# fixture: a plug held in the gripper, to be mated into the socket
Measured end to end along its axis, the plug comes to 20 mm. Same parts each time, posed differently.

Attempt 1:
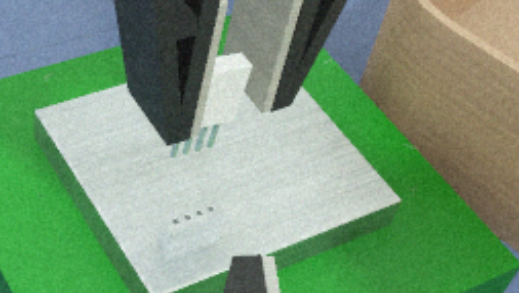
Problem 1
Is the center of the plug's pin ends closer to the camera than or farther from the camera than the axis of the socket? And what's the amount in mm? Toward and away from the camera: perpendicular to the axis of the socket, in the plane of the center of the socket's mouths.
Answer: 0.8 mm farther

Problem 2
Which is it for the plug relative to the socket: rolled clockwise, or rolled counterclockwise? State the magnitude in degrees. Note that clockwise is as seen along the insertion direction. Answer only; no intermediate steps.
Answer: 0 degrees

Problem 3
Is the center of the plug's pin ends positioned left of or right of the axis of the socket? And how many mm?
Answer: 2.7 mm left

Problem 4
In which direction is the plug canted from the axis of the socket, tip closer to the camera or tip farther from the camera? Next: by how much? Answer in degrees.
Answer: 4 degrees closer

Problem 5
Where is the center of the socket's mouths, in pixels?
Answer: (193, 214)

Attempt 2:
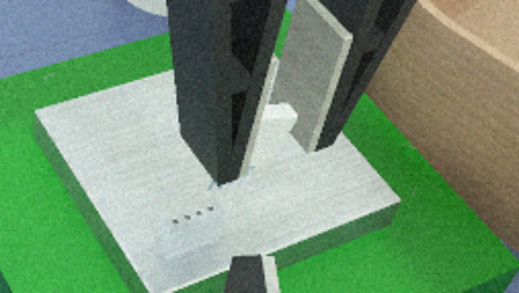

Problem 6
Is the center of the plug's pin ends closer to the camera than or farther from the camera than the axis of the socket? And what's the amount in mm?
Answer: 7.0 mm farther

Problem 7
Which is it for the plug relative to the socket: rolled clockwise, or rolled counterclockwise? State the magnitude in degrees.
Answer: 0 degrees

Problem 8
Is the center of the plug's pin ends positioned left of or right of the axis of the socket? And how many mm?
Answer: 4.7 mm right

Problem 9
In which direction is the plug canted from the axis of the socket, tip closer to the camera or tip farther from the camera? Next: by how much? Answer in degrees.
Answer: 10 degrees closer

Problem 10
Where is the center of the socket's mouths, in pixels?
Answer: (193, 214)

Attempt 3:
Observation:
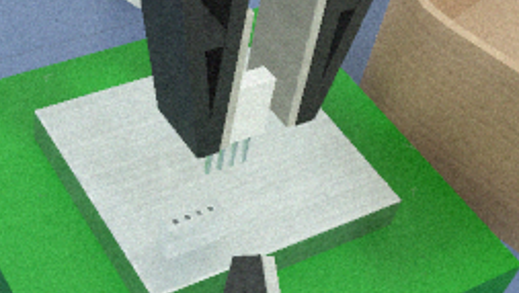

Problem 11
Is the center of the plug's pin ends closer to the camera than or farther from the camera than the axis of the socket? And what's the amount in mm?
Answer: 2.5 mm farther

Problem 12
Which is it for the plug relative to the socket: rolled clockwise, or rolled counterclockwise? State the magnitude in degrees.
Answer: 0 degrees

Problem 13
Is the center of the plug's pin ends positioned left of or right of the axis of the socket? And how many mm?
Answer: 3.6 mm right

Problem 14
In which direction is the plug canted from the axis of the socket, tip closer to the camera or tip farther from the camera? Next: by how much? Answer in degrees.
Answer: 5 degrees closer

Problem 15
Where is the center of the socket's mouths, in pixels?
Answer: (193, 214)

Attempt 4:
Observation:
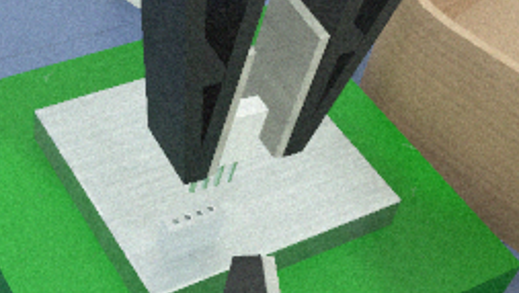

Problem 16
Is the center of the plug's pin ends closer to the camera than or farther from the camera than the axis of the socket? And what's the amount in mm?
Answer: 0.3 mm closer

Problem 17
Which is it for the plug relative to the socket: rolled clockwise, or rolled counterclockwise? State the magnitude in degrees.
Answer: 2 degrees clockwise

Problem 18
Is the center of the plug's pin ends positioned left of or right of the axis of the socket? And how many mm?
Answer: 1.8 mm right

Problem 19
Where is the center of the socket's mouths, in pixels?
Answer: (193, 214)

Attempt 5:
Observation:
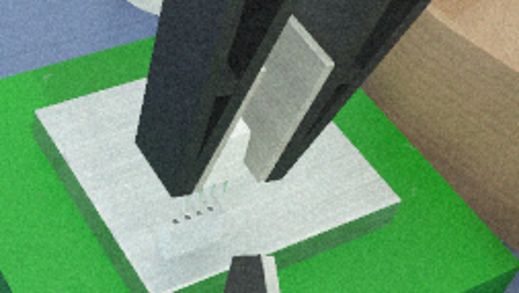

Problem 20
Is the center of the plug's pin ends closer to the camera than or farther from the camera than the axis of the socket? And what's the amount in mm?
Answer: 1.7 mm farther

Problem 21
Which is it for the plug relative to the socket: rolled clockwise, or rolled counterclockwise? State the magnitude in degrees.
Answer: 3 degrees clockwise

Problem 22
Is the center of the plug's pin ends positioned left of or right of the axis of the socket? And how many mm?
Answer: 1.3 mm right

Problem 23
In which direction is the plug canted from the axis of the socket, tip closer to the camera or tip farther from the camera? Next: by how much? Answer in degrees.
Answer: 1 degree farther

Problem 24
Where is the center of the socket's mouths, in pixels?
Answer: (193, 214)

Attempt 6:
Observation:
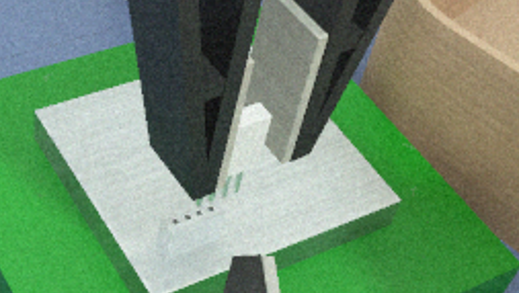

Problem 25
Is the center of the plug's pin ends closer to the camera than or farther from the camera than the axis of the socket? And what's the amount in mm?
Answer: 4.2 mm closer

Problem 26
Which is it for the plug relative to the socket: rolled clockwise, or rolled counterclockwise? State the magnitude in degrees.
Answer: 1 degree counterclockwise

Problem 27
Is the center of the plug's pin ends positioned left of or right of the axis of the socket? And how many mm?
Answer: 3.5 mm right

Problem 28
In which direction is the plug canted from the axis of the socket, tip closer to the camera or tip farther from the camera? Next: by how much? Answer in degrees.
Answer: 0 degrees

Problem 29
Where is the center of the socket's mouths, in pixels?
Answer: (193, 214)

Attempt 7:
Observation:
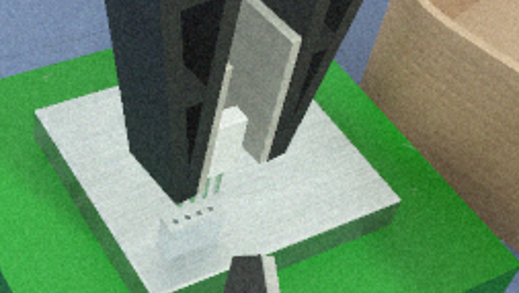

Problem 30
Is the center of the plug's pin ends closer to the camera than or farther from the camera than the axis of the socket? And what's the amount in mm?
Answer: 2.4 mm closer

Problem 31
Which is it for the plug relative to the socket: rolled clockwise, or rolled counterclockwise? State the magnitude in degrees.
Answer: 2 degrees counterclockwise

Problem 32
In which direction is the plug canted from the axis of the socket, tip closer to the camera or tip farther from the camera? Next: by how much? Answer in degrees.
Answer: 0 degrees

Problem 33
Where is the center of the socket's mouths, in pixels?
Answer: (193, 214)

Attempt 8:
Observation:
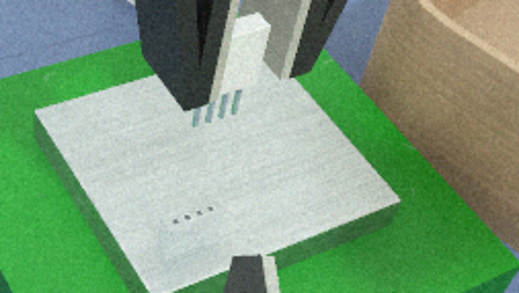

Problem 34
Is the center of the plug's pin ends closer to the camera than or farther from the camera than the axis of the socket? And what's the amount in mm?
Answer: 0.0 mm

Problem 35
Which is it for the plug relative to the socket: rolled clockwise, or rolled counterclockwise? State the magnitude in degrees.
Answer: 0 degrees

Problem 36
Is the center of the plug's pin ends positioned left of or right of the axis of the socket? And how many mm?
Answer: 0.0 mm

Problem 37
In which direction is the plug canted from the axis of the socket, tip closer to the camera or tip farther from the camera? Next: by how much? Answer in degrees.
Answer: 0 degrees

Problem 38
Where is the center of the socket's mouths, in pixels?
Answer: (193, 214)
